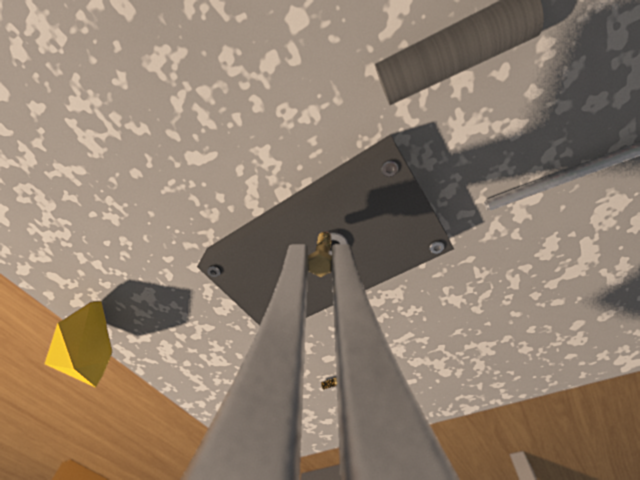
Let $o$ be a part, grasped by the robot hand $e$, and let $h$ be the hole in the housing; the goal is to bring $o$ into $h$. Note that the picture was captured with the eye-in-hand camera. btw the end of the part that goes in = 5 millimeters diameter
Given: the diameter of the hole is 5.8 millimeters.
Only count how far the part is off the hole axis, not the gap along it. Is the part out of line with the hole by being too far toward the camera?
Yes

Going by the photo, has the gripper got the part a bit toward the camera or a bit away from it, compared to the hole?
A bit toward the camera, 7.9 mm.

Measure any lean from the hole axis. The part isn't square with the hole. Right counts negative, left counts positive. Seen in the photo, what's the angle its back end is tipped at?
4°

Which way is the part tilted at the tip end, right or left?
Right

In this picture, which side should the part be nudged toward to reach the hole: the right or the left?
It should be nudged toward the right.

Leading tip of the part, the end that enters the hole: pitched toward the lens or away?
Away
